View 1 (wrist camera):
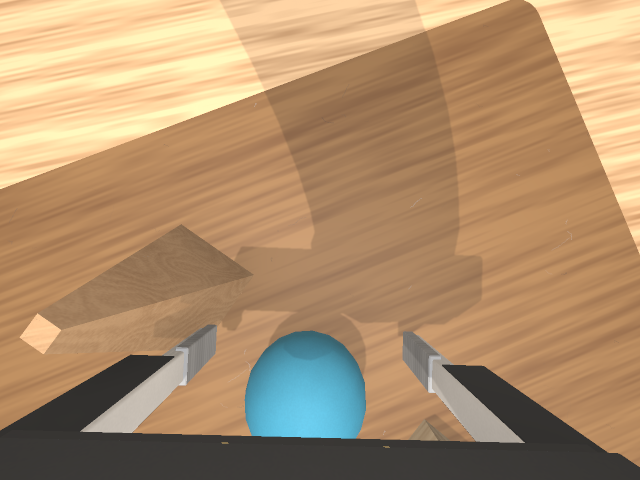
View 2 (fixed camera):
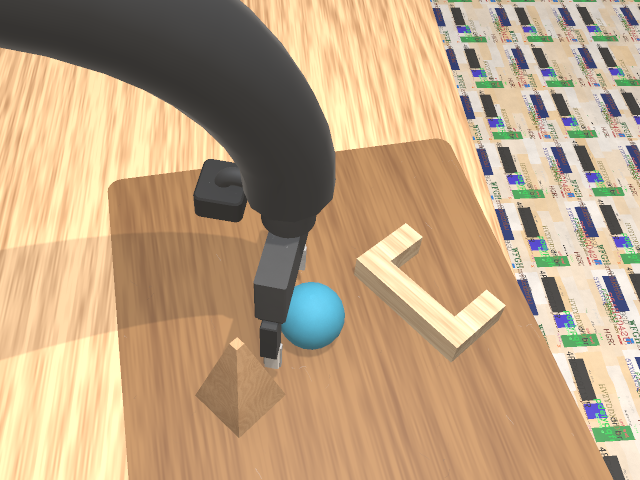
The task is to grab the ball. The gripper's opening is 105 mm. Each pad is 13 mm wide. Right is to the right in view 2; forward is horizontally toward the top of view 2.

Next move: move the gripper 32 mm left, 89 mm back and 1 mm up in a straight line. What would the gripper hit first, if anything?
The pyramid
